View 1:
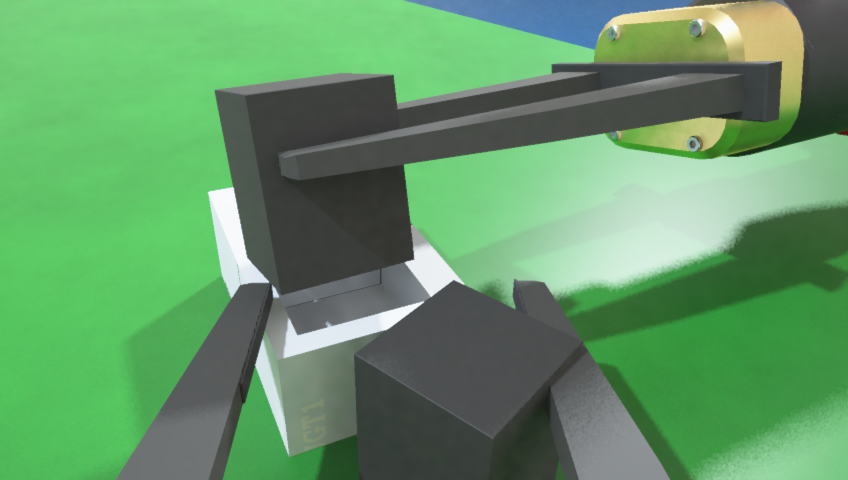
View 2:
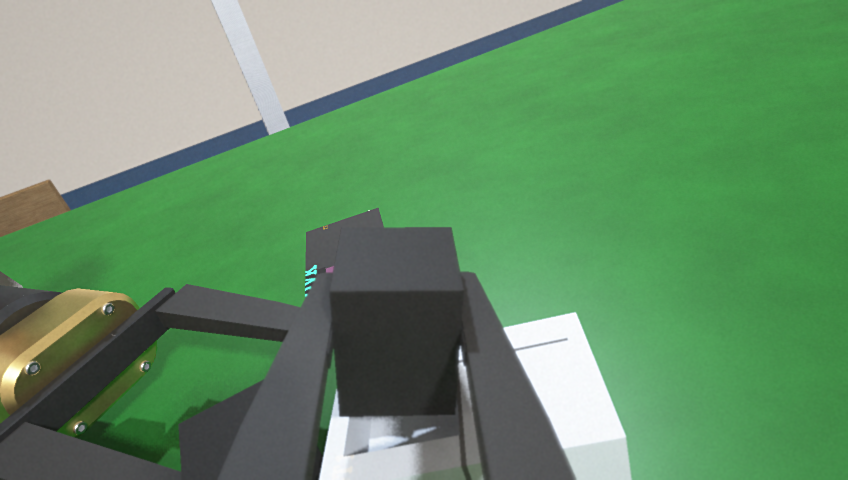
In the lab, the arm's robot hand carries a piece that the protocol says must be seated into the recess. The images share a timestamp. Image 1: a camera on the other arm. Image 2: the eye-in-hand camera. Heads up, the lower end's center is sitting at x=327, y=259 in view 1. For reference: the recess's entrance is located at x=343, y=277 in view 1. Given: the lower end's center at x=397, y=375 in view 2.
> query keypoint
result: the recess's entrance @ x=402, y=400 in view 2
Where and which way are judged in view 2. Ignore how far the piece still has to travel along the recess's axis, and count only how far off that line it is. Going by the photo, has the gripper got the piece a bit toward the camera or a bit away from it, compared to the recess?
A bit away from the camera, 4 mm.

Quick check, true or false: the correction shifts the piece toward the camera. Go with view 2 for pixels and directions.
True

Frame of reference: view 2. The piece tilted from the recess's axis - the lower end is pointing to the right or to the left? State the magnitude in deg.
16° left

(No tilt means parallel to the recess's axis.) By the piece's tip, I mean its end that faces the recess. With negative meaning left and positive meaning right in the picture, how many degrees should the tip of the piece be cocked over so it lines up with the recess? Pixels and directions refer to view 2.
16°

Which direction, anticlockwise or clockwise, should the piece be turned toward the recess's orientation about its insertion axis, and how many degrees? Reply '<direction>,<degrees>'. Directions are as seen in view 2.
clockwise,3

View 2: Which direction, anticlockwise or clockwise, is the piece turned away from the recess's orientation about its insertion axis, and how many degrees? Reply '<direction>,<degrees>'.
anticlockwise,3
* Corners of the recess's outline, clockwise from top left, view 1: x=260, y=257, x=380, y=231, x=433, y=299, x=297, y=335
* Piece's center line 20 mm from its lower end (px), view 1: x=315, y=183
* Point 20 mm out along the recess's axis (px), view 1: x=340, y=212
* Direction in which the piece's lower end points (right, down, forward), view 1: [0.10, 0.95, 0.30]
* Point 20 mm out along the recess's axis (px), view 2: x=383, y=353
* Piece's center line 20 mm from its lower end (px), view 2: x=397, y=325
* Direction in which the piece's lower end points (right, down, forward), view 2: [-0.02, 0.87, 0.49]
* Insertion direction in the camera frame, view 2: [0.27, 0.84, 0.48]
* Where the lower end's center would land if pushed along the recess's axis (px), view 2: x=403, y=390
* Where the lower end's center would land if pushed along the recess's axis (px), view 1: x=328, y=280

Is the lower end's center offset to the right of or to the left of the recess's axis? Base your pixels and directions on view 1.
Left

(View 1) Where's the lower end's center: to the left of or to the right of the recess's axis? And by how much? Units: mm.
4 mm left
